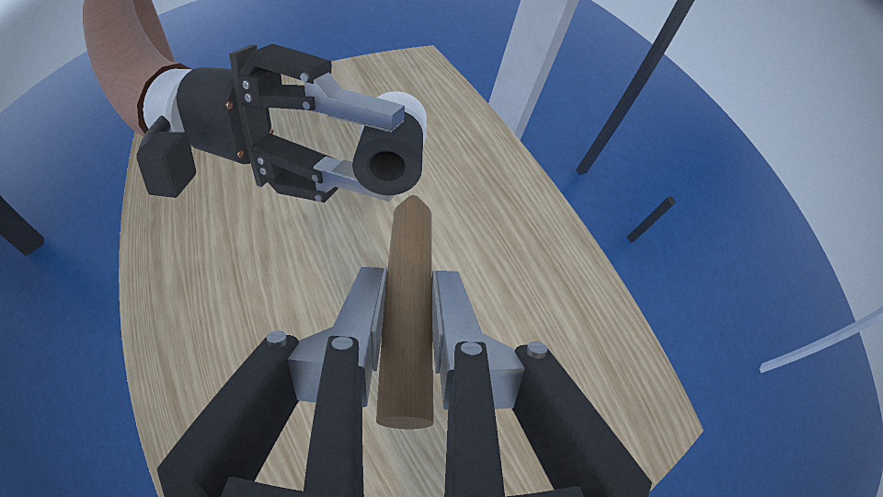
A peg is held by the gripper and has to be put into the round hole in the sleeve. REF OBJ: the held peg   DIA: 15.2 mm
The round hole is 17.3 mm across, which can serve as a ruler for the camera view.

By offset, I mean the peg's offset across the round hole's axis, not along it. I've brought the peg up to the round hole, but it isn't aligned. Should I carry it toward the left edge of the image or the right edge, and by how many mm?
The left edge, 13.3 mm

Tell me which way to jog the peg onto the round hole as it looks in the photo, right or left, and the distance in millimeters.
Left, 13.3 millimeters

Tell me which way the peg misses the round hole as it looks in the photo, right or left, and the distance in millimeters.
Right, 13.3 millimeters
